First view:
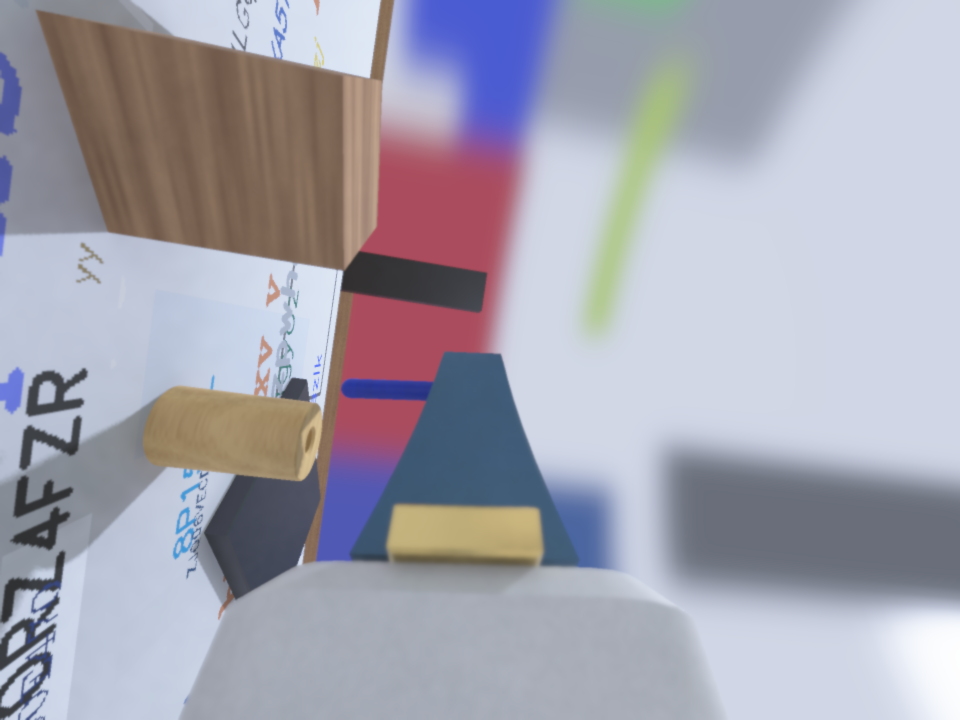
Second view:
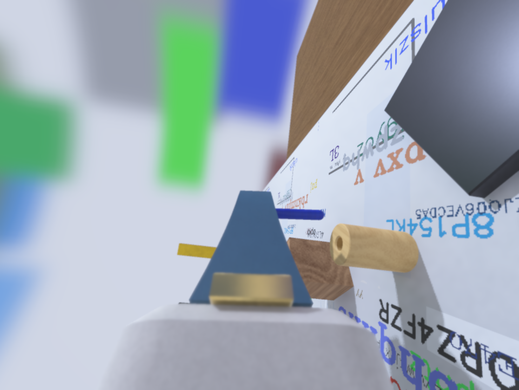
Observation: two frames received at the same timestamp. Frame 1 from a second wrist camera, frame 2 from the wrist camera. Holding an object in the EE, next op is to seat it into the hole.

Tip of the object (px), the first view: (341, 388)
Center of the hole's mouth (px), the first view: (310, 441)
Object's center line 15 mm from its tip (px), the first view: (388, 389)
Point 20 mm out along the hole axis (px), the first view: (381, 449)
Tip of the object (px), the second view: (323, 215)
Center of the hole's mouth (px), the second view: (338, 243)
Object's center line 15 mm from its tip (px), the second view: (299, 214)
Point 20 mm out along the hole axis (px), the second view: (302, 239)
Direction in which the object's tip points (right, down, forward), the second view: [1.00, 0.04, 0.02]
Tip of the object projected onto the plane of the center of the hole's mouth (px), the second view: (328, 215)
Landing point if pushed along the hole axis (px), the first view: (331, 386)
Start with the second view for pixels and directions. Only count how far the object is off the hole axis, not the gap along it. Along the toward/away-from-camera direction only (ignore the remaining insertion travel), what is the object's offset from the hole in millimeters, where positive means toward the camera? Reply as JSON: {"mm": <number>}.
{"mm": -15.1}
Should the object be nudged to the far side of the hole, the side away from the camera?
No
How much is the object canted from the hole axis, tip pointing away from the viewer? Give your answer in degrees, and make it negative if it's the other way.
-6
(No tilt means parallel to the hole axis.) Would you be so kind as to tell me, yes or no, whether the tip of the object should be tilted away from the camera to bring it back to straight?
Yes
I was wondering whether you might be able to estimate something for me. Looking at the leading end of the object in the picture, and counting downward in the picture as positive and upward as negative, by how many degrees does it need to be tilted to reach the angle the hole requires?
+5°
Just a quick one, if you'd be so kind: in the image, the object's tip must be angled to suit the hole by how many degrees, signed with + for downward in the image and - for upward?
+5°
